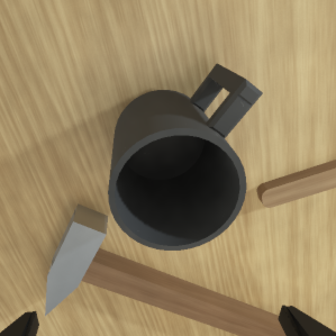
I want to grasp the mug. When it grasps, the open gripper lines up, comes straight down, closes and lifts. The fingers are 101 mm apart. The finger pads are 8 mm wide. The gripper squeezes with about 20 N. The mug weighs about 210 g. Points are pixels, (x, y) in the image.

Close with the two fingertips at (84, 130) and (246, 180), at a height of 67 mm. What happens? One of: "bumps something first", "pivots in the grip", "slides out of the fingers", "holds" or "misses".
holds
